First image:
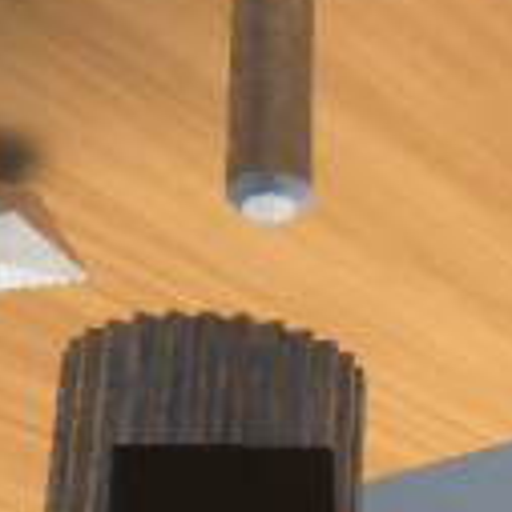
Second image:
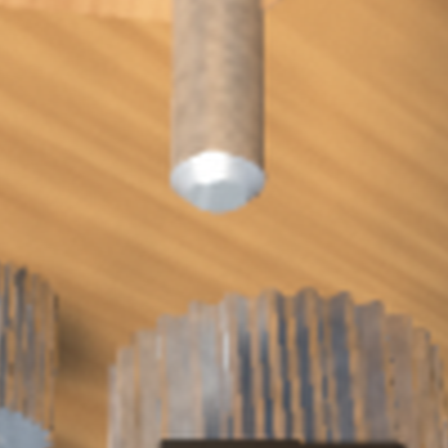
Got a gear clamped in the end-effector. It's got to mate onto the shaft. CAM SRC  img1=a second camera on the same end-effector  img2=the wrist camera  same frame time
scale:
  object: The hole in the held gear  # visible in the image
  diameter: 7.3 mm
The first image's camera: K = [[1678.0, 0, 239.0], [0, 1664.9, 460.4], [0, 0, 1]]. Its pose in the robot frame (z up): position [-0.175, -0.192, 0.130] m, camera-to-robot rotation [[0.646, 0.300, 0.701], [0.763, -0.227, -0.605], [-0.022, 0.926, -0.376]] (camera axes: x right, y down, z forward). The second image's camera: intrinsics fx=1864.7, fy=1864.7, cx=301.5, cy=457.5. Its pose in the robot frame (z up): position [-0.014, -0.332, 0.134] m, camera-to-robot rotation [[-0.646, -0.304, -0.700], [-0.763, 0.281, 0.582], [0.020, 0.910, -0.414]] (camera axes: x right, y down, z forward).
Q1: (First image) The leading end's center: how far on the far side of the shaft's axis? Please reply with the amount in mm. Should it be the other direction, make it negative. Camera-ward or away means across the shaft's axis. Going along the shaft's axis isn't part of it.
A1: -0.2

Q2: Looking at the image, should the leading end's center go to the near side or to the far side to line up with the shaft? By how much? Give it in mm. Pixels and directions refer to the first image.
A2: 0.2 mm to the far side

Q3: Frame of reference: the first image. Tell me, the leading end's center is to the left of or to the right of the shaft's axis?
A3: Left

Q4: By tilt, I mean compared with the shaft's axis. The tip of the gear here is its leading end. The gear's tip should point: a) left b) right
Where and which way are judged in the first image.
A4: a

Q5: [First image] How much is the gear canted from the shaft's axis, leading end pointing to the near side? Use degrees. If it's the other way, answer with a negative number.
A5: 3
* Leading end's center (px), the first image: [213, 372]
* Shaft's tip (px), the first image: [268, 208]
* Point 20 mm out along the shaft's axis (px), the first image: [264, 460]
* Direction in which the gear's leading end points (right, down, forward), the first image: [0.07, -0.94, 0.33]
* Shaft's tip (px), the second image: [218, 196]
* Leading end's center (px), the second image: [275, 376]
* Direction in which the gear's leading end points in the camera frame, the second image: [-0.07, -0.89, 0.45]
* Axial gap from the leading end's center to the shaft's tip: 13.5 mm
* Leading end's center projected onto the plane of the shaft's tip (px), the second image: [272, 196]
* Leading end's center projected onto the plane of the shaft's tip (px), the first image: [219, 206]

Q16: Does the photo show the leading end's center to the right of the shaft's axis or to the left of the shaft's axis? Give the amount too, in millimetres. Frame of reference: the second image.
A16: 3.6 mm right
